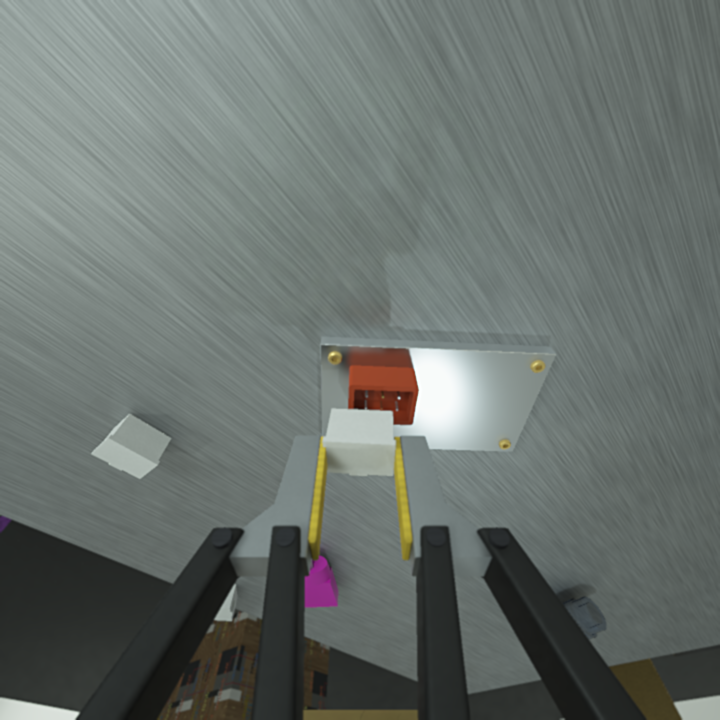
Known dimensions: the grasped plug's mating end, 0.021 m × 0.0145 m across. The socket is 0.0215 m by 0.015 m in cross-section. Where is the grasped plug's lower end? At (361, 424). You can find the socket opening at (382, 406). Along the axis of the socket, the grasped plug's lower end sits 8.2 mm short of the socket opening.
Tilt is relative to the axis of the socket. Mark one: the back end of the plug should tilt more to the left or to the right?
right

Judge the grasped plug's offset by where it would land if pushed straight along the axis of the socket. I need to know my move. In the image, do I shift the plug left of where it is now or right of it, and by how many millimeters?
Right of it, 7.7 mm

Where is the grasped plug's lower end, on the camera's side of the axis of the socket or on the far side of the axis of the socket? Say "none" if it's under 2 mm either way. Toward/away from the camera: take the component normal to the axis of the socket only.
none

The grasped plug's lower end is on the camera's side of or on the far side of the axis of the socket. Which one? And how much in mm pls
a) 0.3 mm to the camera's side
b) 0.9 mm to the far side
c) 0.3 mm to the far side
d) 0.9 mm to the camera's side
b

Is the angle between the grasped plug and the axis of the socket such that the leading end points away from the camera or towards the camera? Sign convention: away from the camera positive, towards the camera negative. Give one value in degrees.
0

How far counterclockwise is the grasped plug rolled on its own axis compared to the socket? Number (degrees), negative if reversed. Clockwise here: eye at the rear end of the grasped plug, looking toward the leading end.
3

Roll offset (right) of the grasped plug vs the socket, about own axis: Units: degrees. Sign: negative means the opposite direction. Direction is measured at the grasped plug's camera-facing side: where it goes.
-3
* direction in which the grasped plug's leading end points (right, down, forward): [0.07, -0.57, 0.82]
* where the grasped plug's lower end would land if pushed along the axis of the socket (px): (361, 408)
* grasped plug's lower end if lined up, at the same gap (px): (383, 421)
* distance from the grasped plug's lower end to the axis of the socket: 7.7 mm
